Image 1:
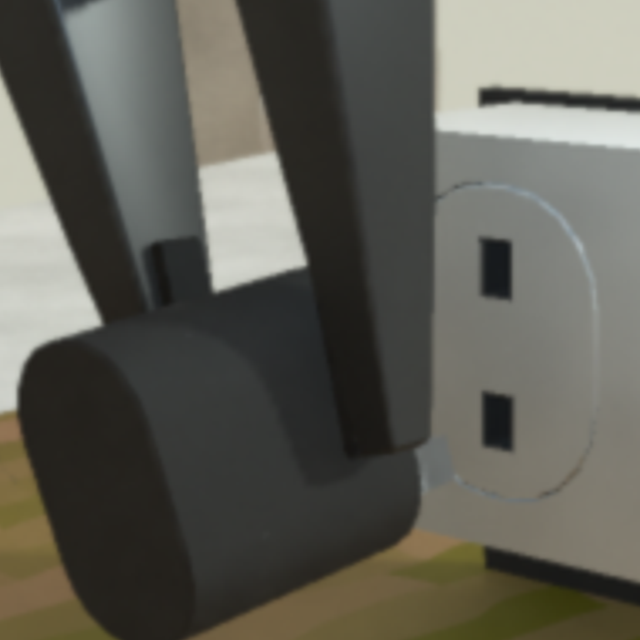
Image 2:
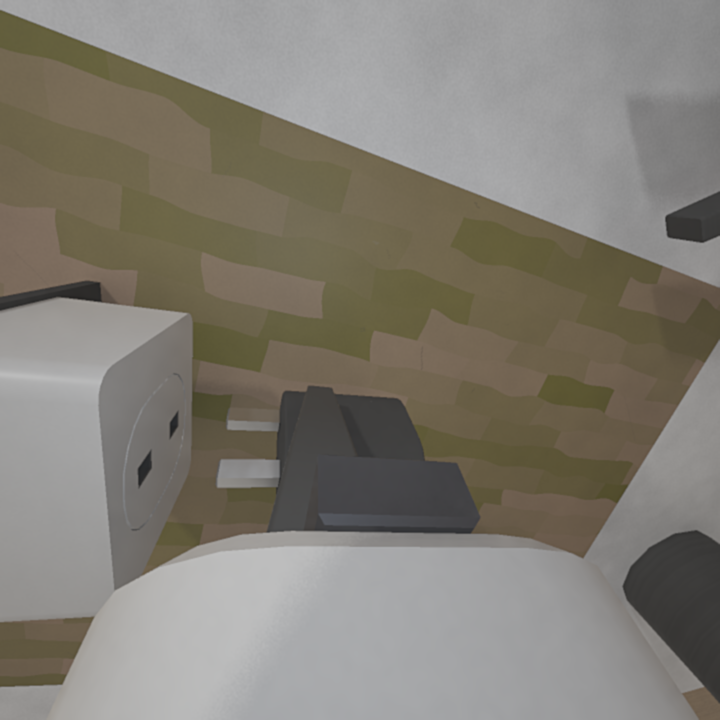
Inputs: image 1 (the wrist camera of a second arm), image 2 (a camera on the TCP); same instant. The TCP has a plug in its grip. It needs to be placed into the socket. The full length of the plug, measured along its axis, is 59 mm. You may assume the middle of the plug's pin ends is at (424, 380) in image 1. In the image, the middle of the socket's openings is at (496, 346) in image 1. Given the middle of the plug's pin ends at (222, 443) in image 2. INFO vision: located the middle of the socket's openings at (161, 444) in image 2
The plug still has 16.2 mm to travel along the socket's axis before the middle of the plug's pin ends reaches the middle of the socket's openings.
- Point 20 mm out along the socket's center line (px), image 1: (406, 370)
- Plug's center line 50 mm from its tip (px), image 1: (155, 480)
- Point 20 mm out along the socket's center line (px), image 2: (235, 447)
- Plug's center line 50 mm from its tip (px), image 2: (378, 446)
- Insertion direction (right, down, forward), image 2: [-0.97, -0.10, -0.22]
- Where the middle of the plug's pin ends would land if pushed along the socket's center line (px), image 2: (163, 440)
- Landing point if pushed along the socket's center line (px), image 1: (496, 360)
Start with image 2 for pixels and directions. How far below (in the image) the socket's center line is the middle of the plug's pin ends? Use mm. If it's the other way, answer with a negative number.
-1.0
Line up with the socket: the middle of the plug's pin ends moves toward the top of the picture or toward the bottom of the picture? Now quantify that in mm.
Down, 1.0 mm
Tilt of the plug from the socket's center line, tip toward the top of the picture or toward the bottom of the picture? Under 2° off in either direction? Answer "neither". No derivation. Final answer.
neither
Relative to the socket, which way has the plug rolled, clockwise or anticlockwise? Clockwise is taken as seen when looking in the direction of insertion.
Anticlockwise
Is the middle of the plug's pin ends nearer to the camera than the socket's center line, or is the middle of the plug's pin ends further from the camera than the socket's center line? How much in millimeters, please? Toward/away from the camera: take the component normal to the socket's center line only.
Further, 1.7 mm
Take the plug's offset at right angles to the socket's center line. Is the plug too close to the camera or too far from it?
Too far
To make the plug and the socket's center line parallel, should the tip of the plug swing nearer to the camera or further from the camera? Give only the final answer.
Further
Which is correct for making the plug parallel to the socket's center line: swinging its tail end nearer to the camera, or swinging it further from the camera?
Nearer
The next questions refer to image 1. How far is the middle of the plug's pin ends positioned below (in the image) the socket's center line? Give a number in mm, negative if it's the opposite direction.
1.8
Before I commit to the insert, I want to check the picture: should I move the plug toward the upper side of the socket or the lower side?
Move it toward the upper side in the picture.
